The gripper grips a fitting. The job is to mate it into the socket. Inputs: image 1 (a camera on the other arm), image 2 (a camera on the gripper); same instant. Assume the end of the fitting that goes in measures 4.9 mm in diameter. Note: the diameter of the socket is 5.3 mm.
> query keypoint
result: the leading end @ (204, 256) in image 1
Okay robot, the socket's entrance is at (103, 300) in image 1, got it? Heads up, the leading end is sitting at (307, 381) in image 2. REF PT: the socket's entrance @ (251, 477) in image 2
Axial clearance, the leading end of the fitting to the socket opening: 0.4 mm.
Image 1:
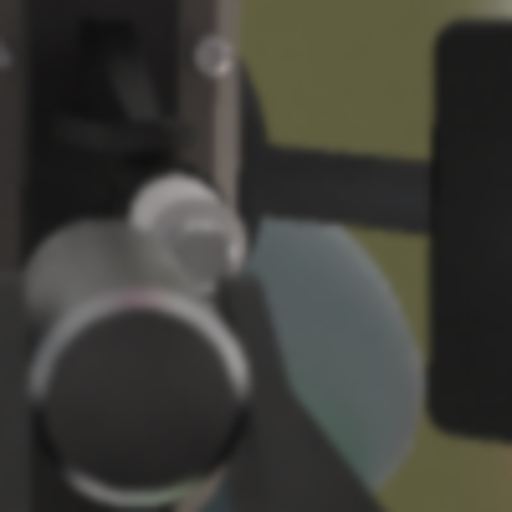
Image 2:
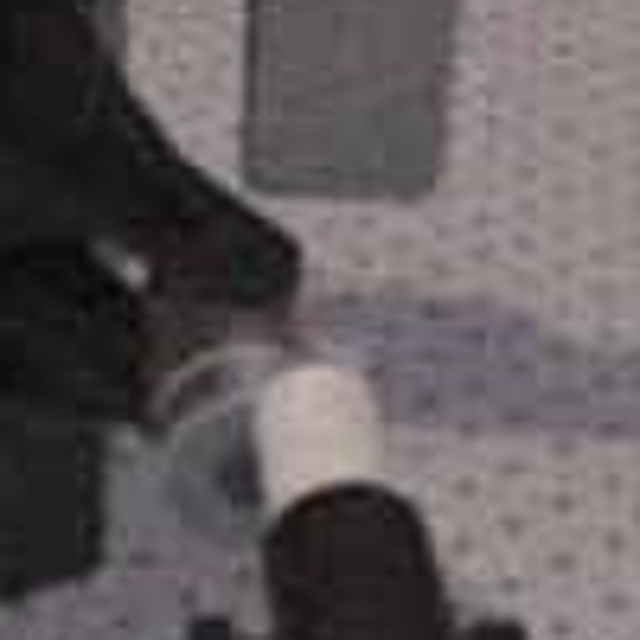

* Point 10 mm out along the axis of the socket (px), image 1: (94, 277)
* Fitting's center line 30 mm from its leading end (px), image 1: (161, 205)
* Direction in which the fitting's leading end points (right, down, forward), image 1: [0.01, 0.10, -0.99]
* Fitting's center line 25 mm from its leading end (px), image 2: (357, 601)
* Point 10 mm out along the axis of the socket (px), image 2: (264, 560)
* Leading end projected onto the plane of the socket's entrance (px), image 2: (306, 378)
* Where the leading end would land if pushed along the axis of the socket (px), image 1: (205, 257)
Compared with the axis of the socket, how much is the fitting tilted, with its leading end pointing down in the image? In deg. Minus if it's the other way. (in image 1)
0
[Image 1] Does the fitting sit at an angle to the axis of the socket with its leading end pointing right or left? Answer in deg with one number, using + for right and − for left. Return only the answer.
0
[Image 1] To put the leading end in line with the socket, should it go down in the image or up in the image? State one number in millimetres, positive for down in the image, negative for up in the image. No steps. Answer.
3.5
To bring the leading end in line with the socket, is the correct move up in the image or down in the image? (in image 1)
Down
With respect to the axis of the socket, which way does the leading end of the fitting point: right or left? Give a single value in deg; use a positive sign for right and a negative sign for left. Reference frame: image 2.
0
